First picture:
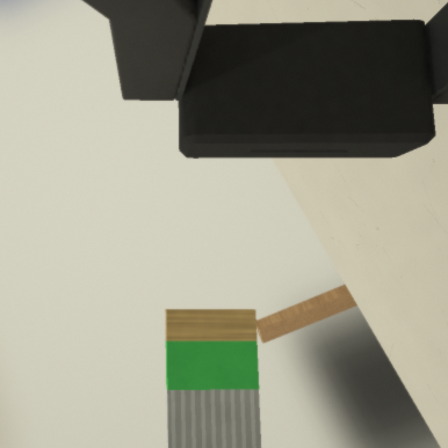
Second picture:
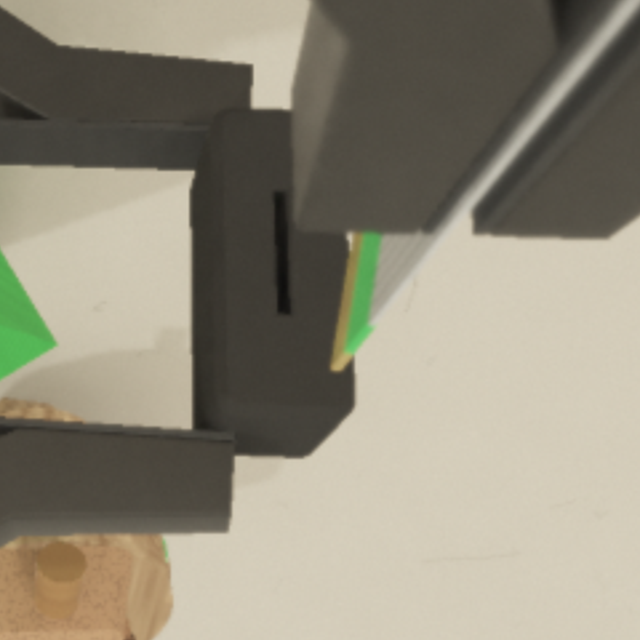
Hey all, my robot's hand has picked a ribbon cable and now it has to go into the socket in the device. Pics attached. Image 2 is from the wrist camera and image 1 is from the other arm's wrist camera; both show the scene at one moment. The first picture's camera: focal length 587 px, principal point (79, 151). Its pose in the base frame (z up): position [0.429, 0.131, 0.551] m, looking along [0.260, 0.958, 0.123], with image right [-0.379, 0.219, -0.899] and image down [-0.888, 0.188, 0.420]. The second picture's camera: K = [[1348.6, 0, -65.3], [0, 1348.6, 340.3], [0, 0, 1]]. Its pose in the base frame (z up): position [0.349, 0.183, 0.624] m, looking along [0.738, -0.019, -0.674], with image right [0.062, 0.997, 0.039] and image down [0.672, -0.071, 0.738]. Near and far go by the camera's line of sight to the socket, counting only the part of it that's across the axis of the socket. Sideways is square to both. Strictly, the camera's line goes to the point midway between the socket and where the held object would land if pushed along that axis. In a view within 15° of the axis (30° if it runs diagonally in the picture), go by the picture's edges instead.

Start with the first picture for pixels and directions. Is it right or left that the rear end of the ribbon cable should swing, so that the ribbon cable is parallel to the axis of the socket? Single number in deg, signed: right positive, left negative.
0
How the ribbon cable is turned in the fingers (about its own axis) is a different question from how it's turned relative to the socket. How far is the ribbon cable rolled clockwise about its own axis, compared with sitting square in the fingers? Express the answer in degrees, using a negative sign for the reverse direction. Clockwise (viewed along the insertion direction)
+11
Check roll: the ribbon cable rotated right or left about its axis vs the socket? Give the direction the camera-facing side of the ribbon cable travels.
Right
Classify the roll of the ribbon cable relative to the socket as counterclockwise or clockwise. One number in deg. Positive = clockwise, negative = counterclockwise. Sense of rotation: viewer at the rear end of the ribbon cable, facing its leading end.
+11
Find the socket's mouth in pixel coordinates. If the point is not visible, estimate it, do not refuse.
(300, 151)
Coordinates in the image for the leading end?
(210, 309)
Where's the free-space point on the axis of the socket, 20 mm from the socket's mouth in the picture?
(308, 301)
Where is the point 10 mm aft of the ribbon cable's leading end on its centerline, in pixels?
(212, 389)
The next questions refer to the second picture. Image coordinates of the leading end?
(347, 296)
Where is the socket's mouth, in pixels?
(282, 250)
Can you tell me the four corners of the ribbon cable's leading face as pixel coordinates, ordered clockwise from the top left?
(354, 224), (363, 226), (340, 371), (330, 369)
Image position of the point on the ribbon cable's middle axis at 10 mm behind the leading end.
(383, 245)
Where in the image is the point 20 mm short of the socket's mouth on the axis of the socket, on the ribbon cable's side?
(333, 155)
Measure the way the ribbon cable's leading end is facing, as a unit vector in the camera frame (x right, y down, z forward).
[0.04, 0.32, 0.95]
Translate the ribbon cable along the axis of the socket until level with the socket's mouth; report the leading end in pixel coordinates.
(289, 377)
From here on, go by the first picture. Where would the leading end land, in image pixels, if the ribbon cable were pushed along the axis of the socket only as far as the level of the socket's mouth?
(206, 151)
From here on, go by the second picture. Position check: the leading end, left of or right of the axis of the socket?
Right
